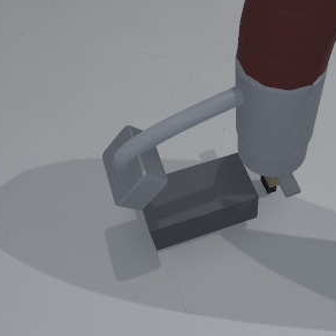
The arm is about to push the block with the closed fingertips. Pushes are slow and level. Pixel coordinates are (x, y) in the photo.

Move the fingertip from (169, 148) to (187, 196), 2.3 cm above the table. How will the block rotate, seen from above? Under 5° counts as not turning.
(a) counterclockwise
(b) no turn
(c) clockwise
a
